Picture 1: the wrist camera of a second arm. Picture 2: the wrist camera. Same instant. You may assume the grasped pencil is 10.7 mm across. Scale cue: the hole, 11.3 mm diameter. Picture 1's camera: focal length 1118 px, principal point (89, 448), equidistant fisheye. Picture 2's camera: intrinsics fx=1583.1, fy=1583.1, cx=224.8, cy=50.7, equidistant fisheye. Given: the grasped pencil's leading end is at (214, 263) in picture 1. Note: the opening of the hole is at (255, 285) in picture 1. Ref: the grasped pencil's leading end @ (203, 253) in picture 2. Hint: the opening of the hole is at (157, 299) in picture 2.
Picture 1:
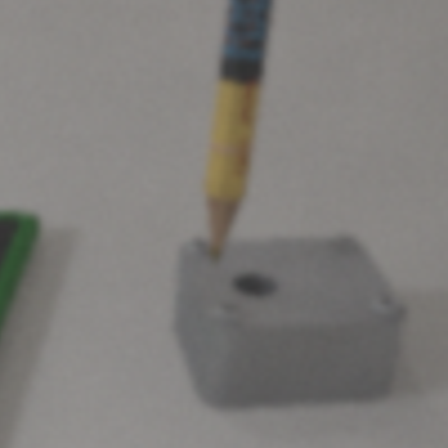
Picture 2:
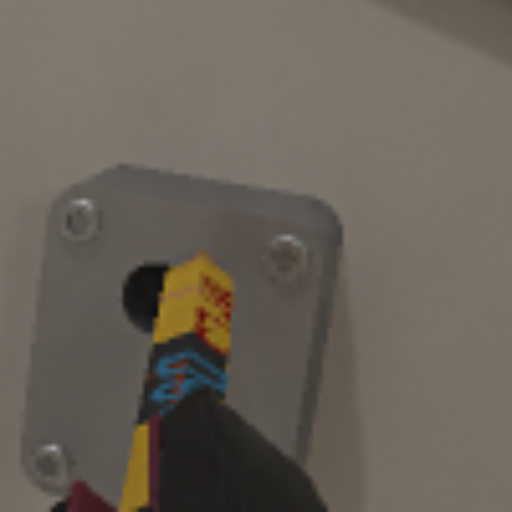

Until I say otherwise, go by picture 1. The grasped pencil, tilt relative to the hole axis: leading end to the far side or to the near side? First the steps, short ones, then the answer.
If it were straight, the grasped pencil would be seen about 62° from end-on
It's seen about 73° from end-on
Its back end leans 73 - 62 = 11° to the far side, so its leading end points to the near side
So: near side
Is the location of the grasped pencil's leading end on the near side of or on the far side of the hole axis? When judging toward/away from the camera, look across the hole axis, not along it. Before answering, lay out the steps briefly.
Picture 1: leading end at (214, 263), hole at (255, 285)
Picture 2: leading end at (203, 253), hole at (157, 299)
Let g be the gap along the axis, d the offset away from picture 1's camera, and s the offset to the right in picture 1
s ≈ -10.4 mm
In picture 1 it looks 4.1 mm out along the axis: 0.87 g + 0.49 d + 0.01 s = 4.1
In picture 2 it looks -0.5 mm across the axis (down is positive): 0.93 d + 0.38 s = -0.5
Solving: g = 2.7 mm, d = 3.7 mm
So: far side
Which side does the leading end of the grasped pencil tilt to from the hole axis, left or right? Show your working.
Leading end at (214, 263)
50 mm back along its center line: (242, 62)
If it were straight, that would be at (231, 70)
The difference has a component of 9.8 px right
At about 4.38 px/mm, that's 9.8 / 4.38 = 2.2 mm
Its back end leans asin(2.2 / 50) = 3° that way, so its leading end points left
So: left
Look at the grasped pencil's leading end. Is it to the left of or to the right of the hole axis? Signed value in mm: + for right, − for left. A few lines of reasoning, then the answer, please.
Leading end at (214, 263), hole at (255, 285)
Gap along the axis ≈ 2.7 mm
Pushed straight in, it lands at (213, 273)
Its miss has a component of 42.4 px left
Scale that way ≈ 4.08 px/mm
Offset = 42.4 / 4.08 = 10.4 mm
So: -10.4
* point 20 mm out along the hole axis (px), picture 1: (263, 211)
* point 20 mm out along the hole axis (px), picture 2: (123, 329)
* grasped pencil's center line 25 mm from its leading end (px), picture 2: (195, 312)
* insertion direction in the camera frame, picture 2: [0.20, -0.06, 0.98]
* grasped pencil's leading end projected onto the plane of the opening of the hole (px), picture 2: (207, 249)
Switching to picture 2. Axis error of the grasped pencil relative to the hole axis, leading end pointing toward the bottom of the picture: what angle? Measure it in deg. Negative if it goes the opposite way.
-7
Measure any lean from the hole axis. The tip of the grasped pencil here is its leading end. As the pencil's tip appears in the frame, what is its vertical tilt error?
Tip tilted up
